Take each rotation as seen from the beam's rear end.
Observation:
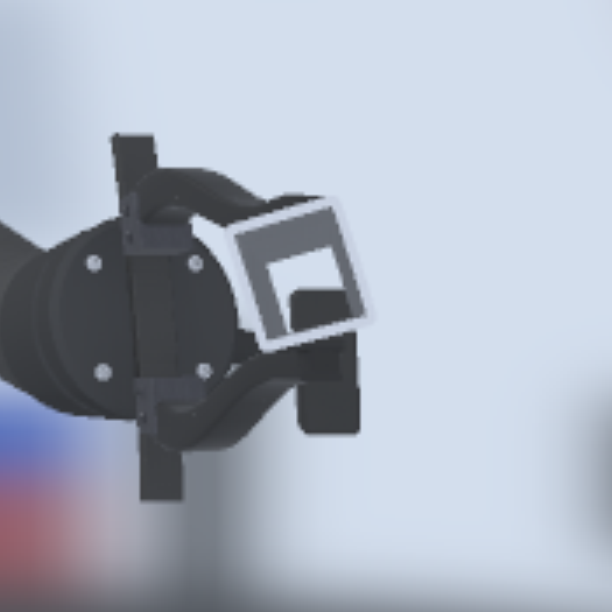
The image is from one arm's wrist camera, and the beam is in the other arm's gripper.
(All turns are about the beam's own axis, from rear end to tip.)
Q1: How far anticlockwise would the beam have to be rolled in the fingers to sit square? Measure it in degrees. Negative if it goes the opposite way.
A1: 13

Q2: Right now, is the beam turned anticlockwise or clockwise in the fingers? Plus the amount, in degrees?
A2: 13 degrees clockwise
